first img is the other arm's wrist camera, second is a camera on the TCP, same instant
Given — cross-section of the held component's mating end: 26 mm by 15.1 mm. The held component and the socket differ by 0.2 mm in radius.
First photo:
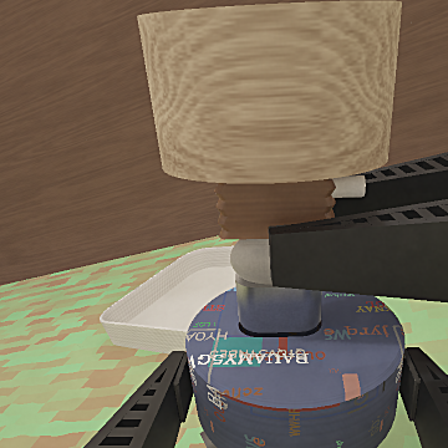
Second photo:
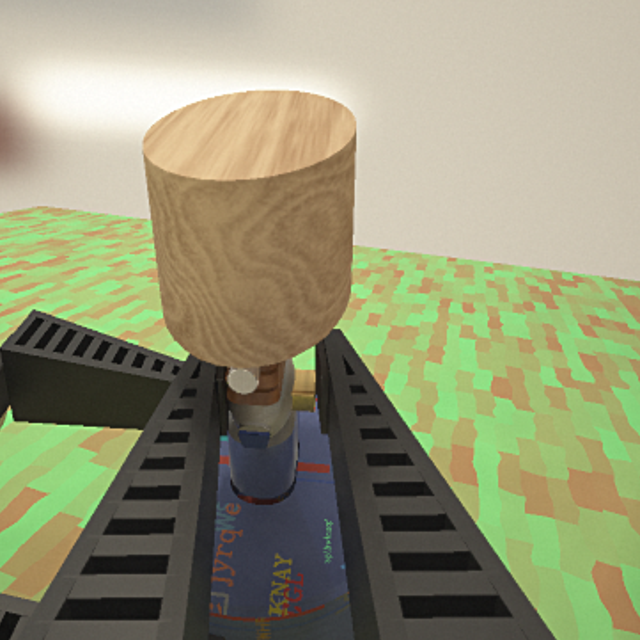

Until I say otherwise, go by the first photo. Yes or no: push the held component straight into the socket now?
Yes. It's lined up and straight, so guide it straight in.

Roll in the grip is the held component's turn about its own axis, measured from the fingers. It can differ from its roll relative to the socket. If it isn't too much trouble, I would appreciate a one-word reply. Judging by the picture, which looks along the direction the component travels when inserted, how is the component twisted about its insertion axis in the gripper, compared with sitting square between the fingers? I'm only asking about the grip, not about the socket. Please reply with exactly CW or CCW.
CW

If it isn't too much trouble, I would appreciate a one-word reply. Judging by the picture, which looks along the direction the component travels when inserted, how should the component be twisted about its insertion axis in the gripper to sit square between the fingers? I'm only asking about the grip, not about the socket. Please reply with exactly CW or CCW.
CCW
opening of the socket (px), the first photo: (279, 322)
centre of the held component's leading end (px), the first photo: (280, 319)
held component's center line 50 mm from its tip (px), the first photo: (273, 159)
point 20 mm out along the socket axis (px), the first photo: (277, 266)
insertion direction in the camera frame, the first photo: [0.05, 0.87, 0.49]
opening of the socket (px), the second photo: (265, 460)
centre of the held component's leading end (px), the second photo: (266, 456)
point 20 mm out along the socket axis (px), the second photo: (263, 395)
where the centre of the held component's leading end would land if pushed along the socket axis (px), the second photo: (266, 460)
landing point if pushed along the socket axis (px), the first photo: (280, 322)

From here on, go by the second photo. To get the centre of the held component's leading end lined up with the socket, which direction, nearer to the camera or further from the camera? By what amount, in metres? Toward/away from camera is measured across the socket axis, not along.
0.000 m
